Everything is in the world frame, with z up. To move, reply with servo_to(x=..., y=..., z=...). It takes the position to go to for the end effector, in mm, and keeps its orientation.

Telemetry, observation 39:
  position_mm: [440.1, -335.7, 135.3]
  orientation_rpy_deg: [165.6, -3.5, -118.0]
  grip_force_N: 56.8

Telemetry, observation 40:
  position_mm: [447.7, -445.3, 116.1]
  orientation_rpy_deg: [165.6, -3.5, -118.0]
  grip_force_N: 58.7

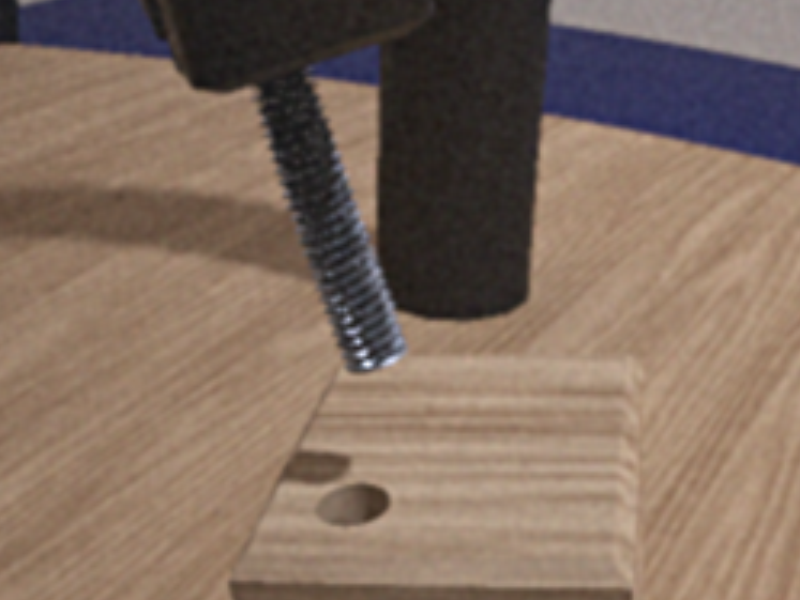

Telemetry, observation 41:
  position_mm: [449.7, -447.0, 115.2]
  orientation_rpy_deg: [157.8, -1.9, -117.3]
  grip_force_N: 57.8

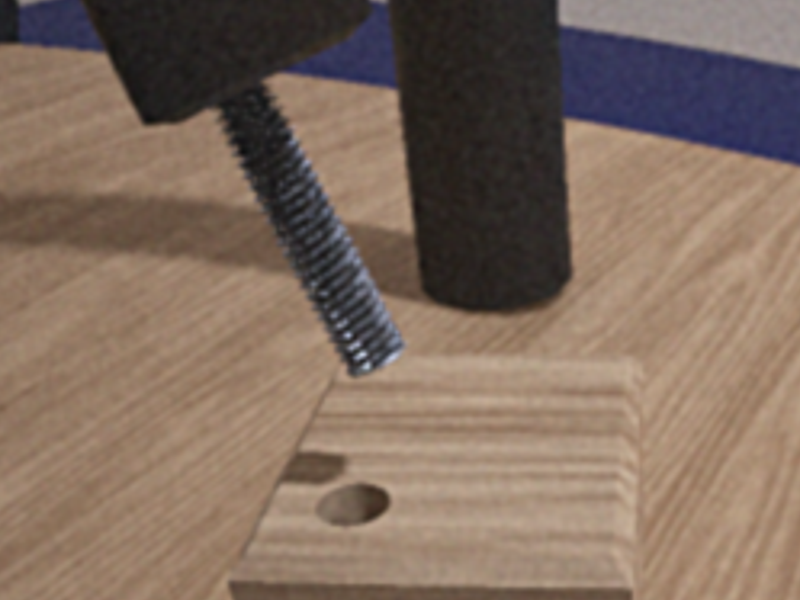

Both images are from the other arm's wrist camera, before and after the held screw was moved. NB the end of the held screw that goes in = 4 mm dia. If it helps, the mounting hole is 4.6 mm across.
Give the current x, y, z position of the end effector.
[449.7, -447.0, 115.2]
